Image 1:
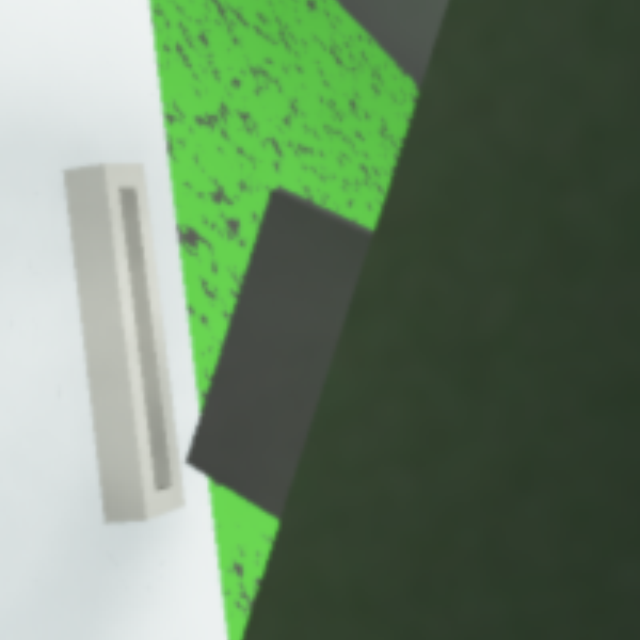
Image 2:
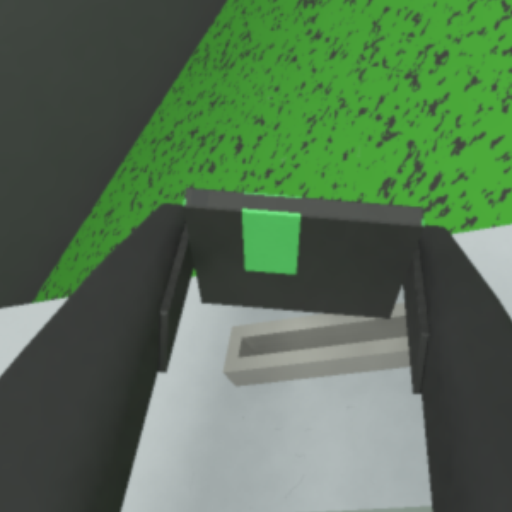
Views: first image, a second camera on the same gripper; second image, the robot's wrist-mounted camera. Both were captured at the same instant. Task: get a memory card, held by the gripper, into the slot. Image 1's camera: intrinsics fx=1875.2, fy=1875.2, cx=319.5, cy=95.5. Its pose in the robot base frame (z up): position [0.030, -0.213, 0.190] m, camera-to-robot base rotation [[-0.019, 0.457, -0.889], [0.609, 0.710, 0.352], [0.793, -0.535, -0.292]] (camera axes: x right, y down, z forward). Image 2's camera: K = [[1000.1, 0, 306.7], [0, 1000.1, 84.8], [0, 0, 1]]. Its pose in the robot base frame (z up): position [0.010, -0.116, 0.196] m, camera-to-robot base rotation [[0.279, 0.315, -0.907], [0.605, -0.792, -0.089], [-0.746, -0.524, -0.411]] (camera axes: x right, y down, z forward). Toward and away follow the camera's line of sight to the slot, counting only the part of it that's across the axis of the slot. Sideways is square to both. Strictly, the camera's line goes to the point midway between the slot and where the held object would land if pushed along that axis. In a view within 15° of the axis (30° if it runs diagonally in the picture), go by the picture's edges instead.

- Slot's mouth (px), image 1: [145, 336]
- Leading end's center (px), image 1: [233, 325]
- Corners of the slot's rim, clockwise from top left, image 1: [118, 187], [135, 186], [172, 486], [155, 491]
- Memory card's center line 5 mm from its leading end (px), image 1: [279, 350]
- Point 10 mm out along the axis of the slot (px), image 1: [255, 323]
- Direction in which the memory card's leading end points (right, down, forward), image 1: [-0.75, -0.33, 0.57]
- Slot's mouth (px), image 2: [322, 336]
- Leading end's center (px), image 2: [296, 303]
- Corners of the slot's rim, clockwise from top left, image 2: [241, 337], [411, 314], [410, 336], [237, 357]
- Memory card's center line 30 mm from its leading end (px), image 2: [303, 213]
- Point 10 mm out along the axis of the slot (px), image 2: [289, 296]
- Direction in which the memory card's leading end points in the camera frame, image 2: [-0.03, 0.49, 0.87]
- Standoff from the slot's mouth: 8 mm
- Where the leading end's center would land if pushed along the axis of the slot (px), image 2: [322, 335]
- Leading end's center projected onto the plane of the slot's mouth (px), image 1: [146, 336]
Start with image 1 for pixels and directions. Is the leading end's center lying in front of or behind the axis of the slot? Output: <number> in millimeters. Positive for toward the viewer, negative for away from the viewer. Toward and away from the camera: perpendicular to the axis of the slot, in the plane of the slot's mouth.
0
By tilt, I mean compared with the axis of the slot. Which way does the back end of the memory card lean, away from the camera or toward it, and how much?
Toward the camera, 15.1 degrees.
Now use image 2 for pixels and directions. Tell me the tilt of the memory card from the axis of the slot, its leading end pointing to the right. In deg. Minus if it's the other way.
-12.0
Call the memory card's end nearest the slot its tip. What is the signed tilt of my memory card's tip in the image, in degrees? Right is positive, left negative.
-12.0°
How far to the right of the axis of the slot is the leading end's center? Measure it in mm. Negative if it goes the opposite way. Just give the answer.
0
